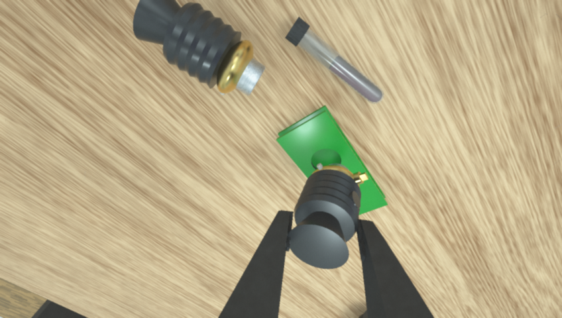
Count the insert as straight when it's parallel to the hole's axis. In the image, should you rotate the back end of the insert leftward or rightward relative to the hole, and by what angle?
Rightward, 12°
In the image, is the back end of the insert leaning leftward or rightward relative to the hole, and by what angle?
Leftward, 12°
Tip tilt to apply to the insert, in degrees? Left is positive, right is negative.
+12°
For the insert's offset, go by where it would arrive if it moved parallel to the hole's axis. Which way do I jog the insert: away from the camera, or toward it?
toward
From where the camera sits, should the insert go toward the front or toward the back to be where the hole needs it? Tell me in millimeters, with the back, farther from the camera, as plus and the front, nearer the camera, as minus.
-2 mm
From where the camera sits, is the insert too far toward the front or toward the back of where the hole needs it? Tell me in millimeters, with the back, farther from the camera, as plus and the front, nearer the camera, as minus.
+2 mm
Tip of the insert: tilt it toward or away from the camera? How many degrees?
Toward, 5°
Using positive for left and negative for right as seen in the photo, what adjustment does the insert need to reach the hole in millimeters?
+7 mm
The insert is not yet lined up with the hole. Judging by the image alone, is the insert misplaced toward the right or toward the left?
Toward the right
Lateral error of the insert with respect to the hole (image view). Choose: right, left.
Right
